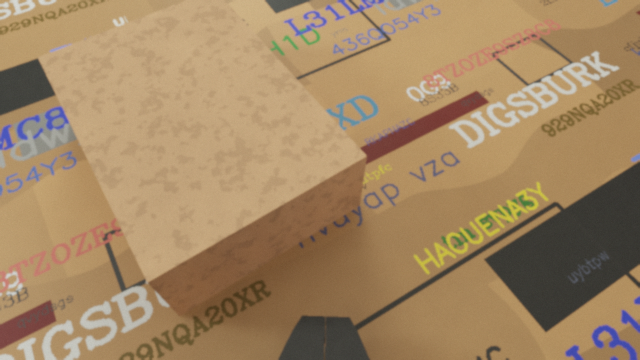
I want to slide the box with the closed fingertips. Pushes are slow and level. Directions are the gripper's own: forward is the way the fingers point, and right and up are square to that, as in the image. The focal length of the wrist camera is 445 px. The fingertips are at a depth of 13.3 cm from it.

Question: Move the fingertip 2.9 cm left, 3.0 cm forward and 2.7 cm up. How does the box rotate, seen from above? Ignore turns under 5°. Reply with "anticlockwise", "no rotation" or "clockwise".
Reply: no rotation

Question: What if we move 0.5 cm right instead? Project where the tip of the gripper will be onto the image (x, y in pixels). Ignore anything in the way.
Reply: (343, 327)

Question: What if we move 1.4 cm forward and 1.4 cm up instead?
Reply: (327, 265)

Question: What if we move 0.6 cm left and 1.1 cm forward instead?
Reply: (308, 306)
